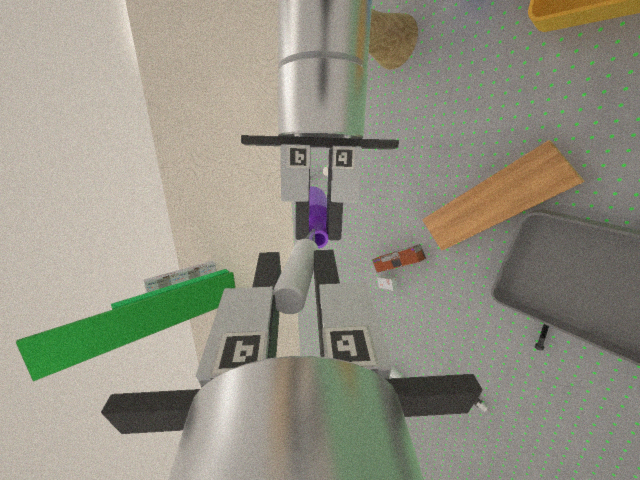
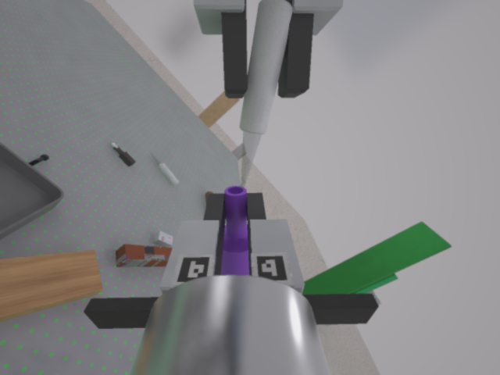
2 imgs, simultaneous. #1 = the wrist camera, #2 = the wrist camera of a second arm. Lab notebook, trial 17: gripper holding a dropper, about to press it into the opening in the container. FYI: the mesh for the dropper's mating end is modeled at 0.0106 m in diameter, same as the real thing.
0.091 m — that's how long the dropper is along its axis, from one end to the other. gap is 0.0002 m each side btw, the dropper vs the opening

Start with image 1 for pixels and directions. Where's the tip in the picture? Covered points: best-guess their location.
(313, 230)
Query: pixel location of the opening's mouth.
(318, 239)
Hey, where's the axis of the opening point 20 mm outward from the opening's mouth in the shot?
(320, 250)
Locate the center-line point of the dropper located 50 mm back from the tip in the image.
(302, 259)
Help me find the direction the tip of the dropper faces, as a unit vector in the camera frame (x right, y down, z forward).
[0.13, -0.39, 0.91]
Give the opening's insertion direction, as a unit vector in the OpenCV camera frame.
[-0.04, -0.39, 0.92]
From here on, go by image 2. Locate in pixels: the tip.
(242, 187)
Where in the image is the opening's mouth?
(235, 190)
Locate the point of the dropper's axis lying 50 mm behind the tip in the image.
(258, 103)
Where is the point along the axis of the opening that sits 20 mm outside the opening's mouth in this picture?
(234, 162)
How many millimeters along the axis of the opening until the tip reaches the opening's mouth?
7 mm
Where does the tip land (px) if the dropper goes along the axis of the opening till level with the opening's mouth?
(242, 197)
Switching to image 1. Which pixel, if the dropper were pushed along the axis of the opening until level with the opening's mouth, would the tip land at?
(313, 226)
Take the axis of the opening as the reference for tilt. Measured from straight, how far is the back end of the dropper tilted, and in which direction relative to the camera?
1.6°, toward the camera
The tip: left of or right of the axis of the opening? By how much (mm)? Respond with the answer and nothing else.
Left, 3 mm
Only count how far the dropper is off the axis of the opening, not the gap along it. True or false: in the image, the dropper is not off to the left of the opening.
False
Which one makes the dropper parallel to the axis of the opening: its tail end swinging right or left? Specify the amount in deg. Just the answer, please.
Right, 10.0 degrees
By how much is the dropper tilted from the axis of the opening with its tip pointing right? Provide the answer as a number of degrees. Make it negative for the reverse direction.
10.0
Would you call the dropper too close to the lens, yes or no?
Yes
